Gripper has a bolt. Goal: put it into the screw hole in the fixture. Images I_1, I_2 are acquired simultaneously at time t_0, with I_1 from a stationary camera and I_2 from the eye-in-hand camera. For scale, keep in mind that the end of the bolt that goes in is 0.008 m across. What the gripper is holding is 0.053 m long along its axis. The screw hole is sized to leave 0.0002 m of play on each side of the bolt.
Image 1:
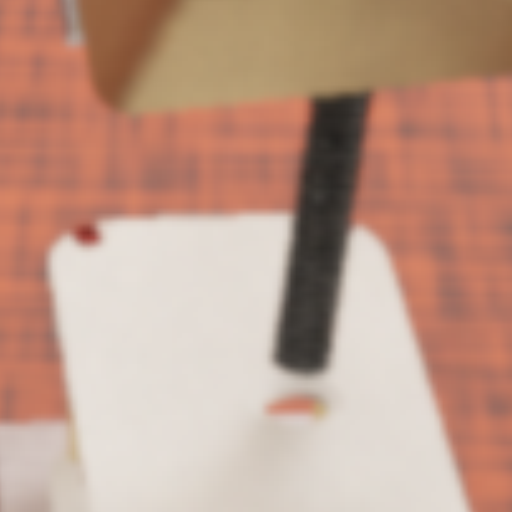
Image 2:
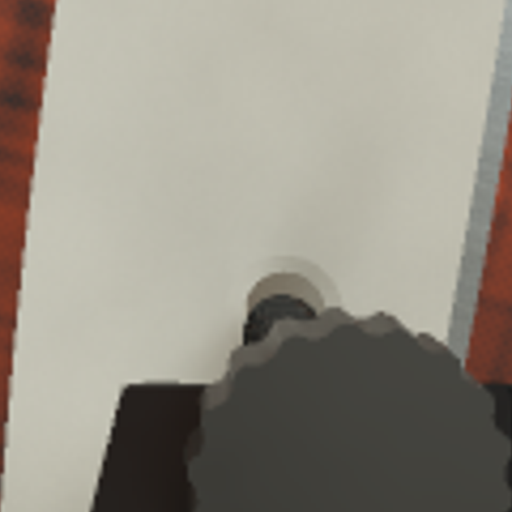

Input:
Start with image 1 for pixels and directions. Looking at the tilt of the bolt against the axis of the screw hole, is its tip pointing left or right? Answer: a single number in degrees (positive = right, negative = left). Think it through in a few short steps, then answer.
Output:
Tip at [299, 365]
30 mm back along its center line: [335, 137]
If it were straight, that would be at [306, 145]
The difference has a component of 27.9 px right
At about 8.27 px/mm, that's 27.9 / 8.27 = 3.4 mm
Its tail end leans asin(3.4 / 30) = 7° that way, so its tip points left
So: -7

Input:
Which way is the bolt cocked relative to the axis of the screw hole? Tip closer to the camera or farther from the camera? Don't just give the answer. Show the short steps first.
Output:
Tip at [299, 365]
30 mm back along its center line: [335, 137]
If it were straight, that would be at [306, 145]
The difference has a component of 11.4 px farther from the camera
At about 3.68 px/mm, that's 11.4 / 3.68 = 3.1 mm
Its tail end leans asin(3.1 / 30) = 6° that way, so its tip points closer to the camera
So: Closer
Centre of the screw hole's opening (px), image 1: [296, 400]
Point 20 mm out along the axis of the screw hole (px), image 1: [301, 255]
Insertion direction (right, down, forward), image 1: [-0.01, 0.91, 0.41]
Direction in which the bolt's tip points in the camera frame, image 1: [-0.13, 0.94, 0.31]
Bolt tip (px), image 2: [281, 332]
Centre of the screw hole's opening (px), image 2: [284, 313]
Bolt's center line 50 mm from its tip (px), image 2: [347, 474]
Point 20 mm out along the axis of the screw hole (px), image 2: [271, 364]
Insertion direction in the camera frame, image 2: [0.00, -0.18, 0.98]
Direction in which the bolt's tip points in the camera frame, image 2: [-0.14, -0.12, 0.98]
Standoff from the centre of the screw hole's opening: 5.3 mm
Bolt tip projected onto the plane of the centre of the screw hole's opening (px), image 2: [284, 320]
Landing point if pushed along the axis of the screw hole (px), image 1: [298, 402]
